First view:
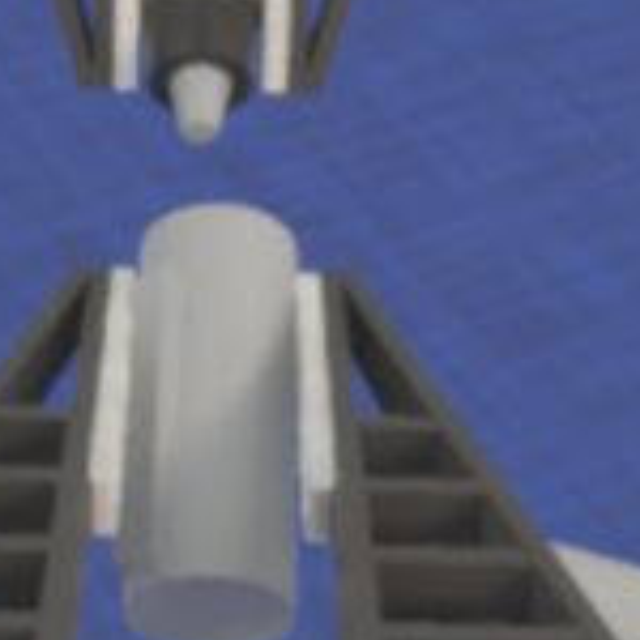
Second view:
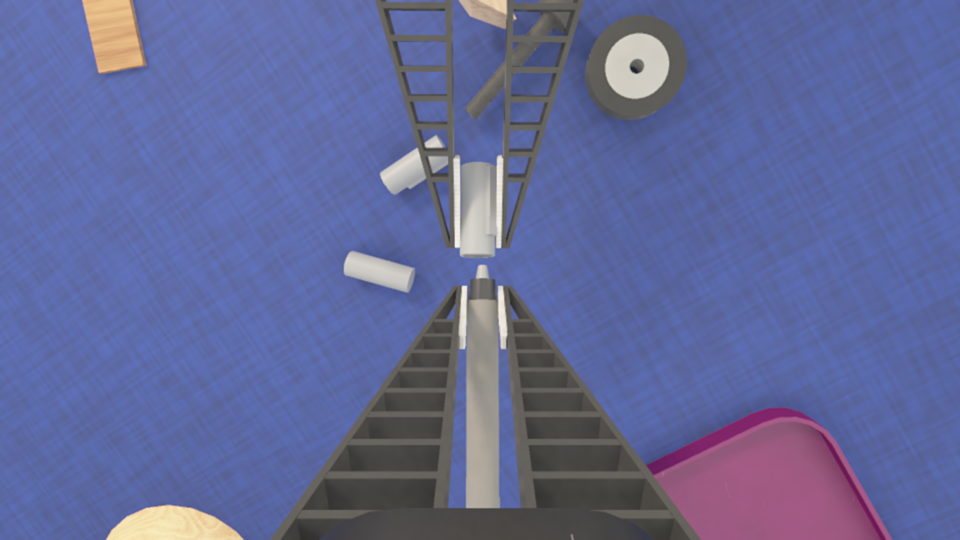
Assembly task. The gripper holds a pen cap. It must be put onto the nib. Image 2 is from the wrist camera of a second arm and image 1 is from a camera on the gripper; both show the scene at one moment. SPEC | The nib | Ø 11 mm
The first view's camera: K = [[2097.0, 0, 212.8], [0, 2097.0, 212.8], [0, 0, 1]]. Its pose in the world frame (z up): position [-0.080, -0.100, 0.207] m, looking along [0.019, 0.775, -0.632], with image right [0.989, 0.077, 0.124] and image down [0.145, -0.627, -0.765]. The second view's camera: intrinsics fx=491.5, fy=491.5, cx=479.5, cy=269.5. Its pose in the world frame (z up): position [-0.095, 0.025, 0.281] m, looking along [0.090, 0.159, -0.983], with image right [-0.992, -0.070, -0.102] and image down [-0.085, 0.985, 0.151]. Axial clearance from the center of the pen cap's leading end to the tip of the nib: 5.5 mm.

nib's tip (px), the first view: [199, 131]
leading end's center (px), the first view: [218, 248]
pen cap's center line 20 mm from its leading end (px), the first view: [214, 432]
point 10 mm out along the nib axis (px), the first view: [197, 222]
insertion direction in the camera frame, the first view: [0.01, -0.83, 0.56]
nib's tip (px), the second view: [482, 265]
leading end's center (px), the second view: [477, 256]
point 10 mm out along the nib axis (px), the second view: [482, 240]
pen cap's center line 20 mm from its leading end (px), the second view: [477, 208]
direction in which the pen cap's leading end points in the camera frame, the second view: [-0.01, 1.00, -0.09]
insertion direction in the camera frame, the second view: [0.00, 0.99, -0.13]
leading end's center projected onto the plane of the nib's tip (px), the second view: [477, 269]
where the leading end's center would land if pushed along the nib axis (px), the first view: [219, 200]
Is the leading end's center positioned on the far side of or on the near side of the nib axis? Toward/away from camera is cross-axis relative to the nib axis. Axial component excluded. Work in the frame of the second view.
far side
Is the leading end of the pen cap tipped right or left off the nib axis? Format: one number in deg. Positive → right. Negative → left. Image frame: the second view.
0
